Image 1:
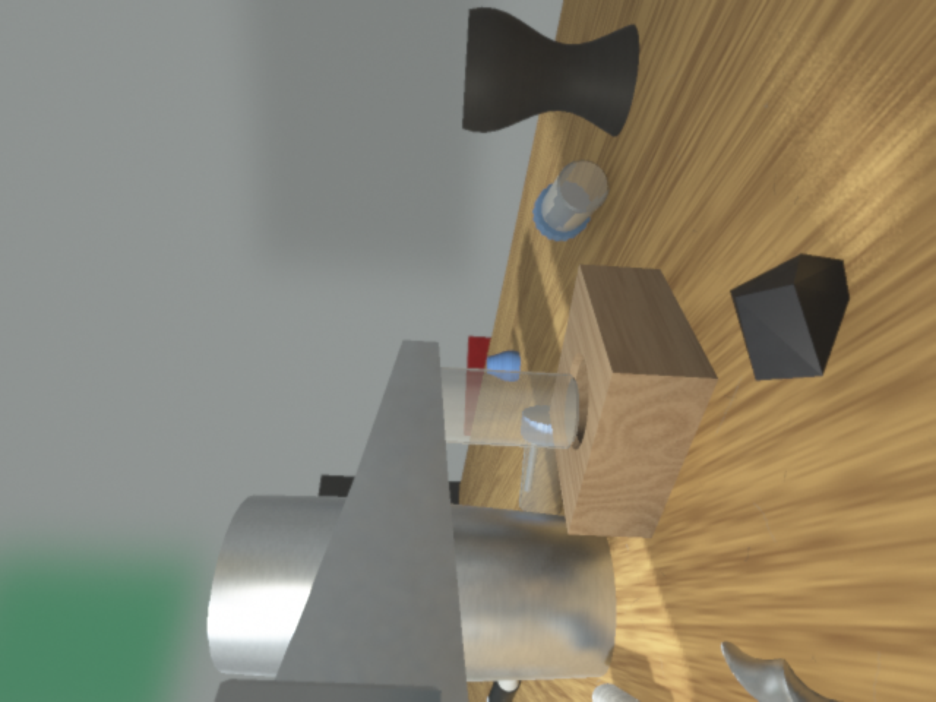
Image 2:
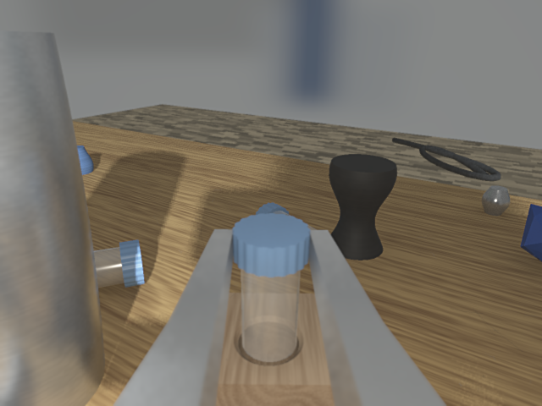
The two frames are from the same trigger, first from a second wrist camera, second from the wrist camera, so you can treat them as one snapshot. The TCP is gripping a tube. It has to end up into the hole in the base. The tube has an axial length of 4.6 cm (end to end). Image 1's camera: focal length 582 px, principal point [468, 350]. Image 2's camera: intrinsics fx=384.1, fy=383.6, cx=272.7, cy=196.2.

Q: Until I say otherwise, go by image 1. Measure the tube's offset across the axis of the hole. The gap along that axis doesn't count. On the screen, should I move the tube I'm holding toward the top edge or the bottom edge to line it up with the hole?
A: top
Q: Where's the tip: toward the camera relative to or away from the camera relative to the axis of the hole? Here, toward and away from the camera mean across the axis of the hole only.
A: toward
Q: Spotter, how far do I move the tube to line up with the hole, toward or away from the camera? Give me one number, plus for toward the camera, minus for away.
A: -3.6 mm
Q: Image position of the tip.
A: [571, 411]
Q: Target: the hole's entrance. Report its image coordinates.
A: [576, 400]
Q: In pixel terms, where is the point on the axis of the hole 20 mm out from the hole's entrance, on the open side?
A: [503, 396]
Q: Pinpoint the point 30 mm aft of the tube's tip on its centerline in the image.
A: [458, 405]
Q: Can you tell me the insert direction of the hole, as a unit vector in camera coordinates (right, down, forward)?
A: [1.00, 0.06, 0.03]
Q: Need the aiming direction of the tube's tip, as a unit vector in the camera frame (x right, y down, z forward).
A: [1.00, 0.06, 0.03]
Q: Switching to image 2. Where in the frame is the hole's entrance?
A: [268, 338]
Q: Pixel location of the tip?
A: [269, 343]
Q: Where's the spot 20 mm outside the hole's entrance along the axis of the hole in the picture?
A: [269, 294]
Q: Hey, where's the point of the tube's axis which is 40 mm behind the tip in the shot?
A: [271, 246]
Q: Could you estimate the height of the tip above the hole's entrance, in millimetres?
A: 2.1 mm
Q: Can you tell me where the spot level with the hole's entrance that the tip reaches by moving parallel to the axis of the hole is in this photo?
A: [269, 347]
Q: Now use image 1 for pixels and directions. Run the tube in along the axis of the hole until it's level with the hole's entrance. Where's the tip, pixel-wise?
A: [579, 411]
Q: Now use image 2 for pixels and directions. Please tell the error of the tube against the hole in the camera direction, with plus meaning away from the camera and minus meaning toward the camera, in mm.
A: -4.6 mm
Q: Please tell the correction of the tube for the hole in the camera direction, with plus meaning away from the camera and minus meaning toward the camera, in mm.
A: +4.6 mm
